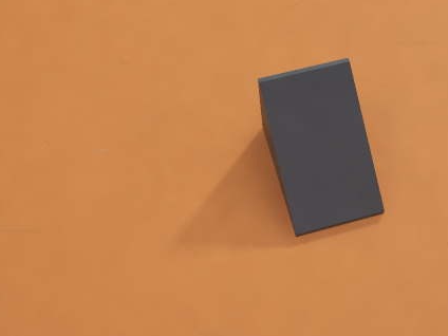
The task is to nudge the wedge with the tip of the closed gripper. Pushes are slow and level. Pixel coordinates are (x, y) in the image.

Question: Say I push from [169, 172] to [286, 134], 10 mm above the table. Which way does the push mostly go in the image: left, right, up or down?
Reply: right

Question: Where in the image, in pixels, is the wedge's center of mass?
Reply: [316, 138]

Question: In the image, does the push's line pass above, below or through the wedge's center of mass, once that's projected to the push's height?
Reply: Above it

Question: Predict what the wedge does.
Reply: It slides, and turns clockwise by about 10° (seen from above).
